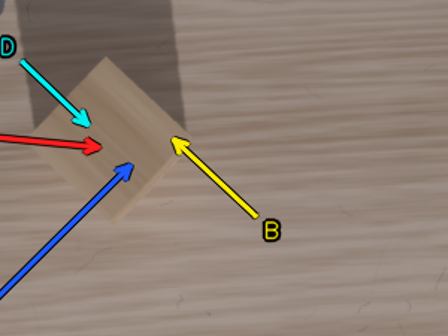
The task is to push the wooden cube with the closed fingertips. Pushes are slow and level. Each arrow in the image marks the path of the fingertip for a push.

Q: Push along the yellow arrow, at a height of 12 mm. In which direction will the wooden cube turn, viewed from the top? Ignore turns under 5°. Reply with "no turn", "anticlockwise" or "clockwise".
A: anticlockwise
